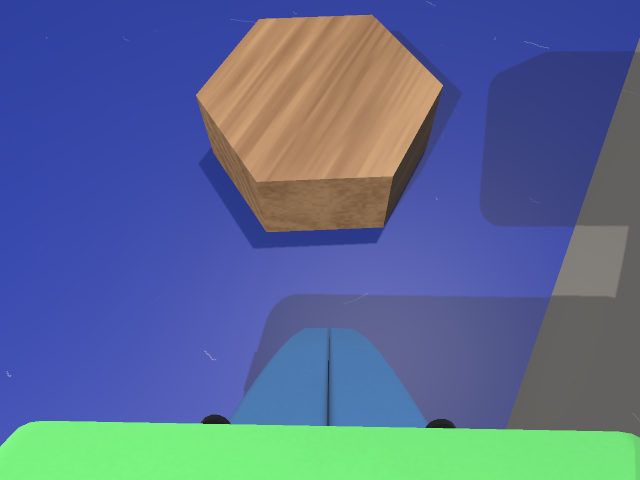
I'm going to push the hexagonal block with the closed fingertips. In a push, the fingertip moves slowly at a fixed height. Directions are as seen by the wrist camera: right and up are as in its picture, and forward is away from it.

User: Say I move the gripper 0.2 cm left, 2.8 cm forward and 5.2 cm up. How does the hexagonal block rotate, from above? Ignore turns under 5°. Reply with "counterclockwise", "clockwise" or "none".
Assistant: none
